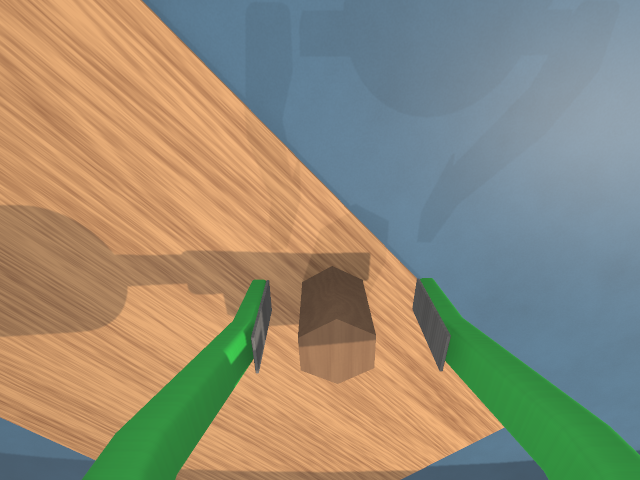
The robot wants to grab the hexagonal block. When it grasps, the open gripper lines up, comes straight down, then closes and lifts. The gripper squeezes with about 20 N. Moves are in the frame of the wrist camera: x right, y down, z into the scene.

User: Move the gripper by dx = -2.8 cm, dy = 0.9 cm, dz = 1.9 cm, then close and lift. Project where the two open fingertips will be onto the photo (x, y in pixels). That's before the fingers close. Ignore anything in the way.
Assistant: [219, 307] and [344, 306]

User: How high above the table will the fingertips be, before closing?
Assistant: 1.0 cm

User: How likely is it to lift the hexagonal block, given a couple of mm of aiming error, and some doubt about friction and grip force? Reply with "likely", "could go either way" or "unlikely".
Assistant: unlikely

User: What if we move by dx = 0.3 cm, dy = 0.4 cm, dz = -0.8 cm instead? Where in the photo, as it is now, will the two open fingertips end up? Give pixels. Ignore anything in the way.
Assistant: [274, 310] and [428, 308]

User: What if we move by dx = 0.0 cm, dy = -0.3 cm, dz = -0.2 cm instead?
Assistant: [270, 289] and [415, 287]

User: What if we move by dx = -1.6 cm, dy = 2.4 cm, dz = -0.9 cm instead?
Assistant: [227, 360] and [382, 358]
